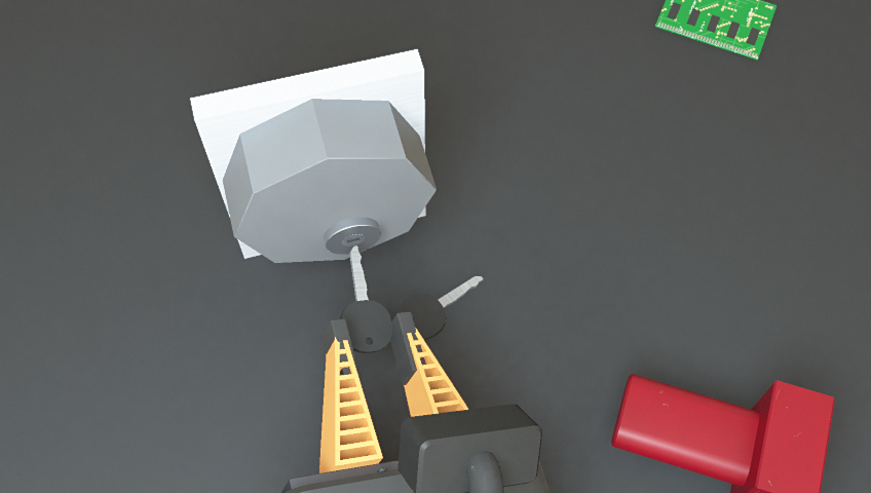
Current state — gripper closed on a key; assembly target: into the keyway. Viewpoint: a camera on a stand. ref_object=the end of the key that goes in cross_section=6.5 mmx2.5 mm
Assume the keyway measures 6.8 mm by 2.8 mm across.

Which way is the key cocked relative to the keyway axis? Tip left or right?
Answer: right
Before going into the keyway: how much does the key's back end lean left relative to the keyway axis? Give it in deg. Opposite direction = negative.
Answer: 7
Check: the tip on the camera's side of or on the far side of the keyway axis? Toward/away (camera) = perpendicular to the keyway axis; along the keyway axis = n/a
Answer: camera's side
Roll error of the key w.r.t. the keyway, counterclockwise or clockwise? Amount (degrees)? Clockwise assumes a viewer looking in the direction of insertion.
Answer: Unclear from this view: somewhere between 29 deg clockwise and 10 deg counterclockwise. A closer look or another angle would help.
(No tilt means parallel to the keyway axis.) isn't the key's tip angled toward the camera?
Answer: yes
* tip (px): (355, 246)
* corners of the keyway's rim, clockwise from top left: (347, 240), (359, 237), (359, 240), (347, 243)
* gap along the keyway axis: 5.3 mm
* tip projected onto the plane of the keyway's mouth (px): (352, 238)
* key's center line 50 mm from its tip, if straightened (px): (377, 330)
